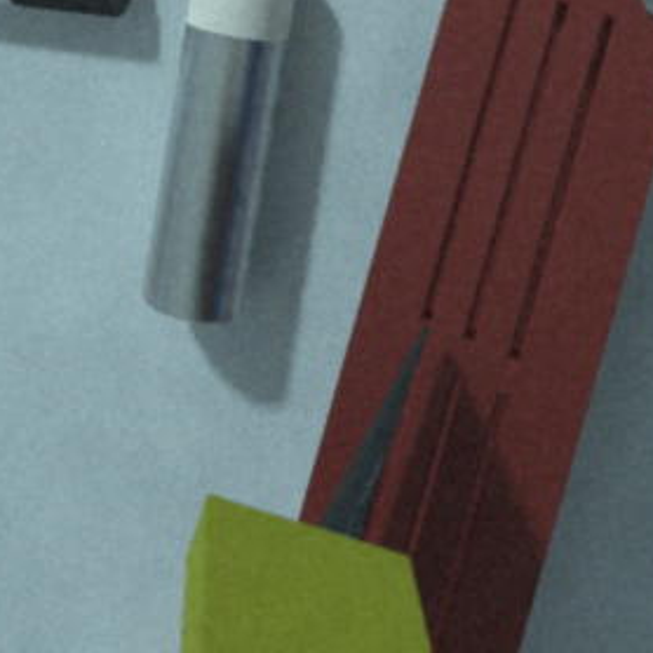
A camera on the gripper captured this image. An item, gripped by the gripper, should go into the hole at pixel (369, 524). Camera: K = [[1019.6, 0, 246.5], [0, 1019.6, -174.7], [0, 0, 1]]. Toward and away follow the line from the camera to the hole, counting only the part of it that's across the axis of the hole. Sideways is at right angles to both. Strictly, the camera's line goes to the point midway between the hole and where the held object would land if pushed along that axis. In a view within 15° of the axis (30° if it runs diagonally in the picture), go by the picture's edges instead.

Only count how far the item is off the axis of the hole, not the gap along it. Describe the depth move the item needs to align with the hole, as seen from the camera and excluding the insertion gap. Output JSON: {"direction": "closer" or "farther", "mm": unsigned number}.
{"direction": "farther", "mm": 7}

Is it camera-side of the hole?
Yes.

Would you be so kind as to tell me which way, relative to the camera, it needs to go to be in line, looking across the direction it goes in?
Away from the camera

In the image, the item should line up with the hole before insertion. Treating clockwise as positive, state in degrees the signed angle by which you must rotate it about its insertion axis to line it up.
-2.5°

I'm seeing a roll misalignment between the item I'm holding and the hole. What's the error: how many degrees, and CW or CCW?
2.5° CW

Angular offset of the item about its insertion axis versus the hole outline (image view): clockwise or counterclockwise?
clockwise
